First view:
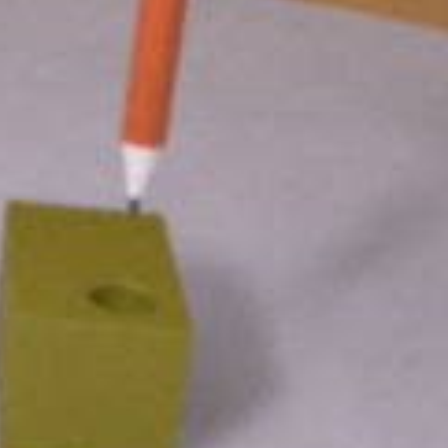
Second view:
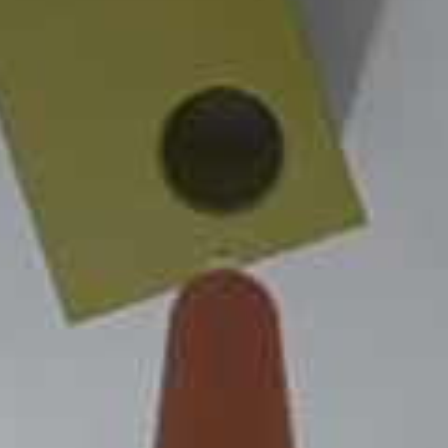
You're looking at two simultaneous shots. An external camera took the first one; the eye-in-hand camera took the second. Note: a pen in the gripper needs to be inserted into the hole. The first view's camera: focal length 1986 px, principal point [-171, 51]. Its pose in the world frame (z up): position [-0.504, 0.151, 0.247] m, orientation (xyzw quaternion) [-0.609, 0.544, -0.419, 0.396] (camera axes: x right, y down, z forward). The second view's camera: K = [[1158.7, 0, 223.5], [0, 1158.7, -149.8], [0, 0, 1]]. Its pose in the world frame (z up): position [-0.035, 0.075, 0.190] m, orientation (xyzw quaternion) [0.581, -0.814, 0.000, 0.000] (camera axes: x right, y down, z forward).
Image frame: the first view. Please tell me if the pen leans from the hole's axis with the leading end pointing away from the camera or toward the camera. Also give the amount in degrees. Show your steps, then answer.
If it were straight, the pen would be seen about 67° from end-on
It's seen about 67° from end-on
Its rear end leans 67 - 67 = 0°
Final answer: 0 degrees
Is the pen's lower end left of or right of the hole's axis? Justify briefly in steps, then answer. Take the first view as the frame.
Leading end at [132, 214], hole at [124, 297]
Gap along the axis ≈ 23.9 mm
Pushed straight in, it lands at [119, 306]
Its miss has a component of 3.5 px left
Scale that way ≈ 4.27 px/mm
Offset = 3.5 / 4.27 = 0.8 mm
Final answer: Left
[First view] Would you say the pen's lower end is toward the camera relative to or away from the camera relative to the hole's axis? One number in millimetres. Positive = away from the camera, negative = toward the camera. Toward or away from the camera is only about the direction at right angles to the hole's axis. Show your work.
The first view: leading end at [132, 214], hole at [124, 297]
The second view: leading end at [224, 255], hole at [222, 149]
Let g be the gap along the axis, d the offset away from the first view's camera, and s the offset to the right in the first view
s ≈ -0.8 mm
In the first view it looks 19.2 mm out along the axis: 0.9 g + 0.43 d = 19.2
In the second view it looks 11.3 mm out along the axis: 0.25 g - 0.95 d - 0.18 s = 11.3
Solving: g = 23.9 mm, d = -5.4 mm
Final answer: -5.4
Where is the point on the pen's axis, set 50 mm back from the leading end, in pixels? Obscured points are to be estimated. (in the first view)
[161, 10]
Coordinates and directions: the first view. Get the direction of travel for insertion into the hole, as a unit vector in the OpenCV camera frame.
[-0.08, 0.94, 0.33]
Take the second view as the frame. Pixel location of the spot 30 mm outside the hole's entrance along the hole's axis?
[222, 223]
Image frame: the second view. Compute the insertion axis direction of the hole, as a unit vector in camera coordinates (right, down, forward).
[0.00, 0.00, 1.00]
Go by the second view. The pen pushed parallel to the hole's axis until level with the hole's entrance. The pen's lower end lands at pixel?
[224, 191]
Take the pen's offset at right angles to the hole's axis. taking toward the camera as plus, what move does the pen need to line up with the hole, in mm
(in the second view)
+5.5 mm
